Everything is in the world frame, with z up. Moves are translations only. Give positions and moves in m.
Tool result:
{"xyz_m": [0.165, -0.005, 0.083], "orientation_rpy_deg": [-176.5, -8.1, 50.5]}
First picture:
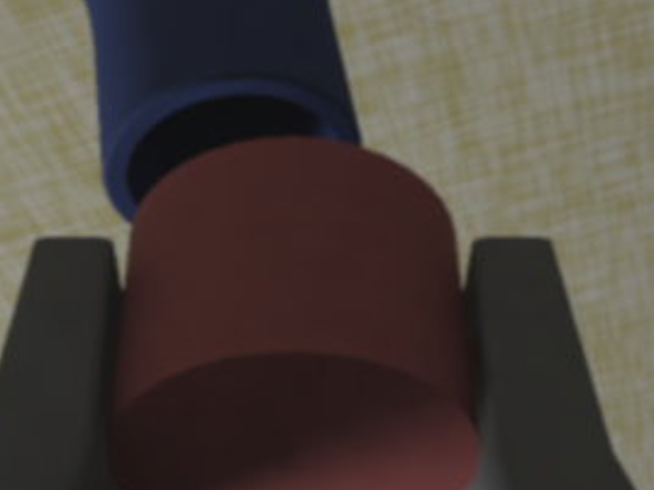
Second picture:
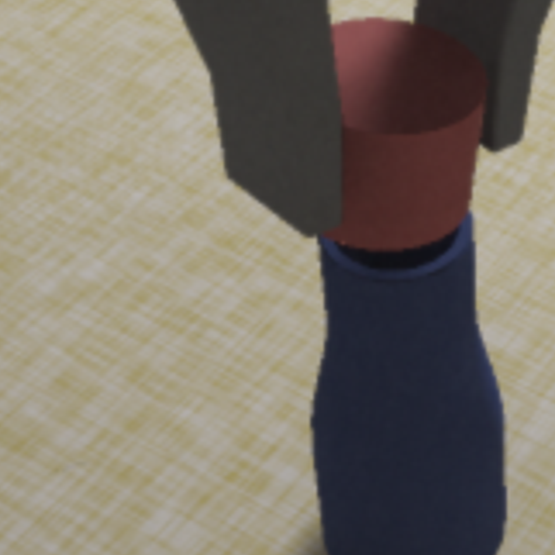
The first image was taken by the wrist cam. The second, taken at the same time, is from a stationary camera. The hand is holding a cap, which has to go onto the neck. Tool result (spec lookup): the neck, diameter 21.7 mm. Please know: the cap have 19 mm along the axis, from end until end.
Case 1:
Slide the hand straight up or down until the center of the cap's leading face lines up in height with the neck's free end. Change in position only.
[0.000, 0.000, -0.010]
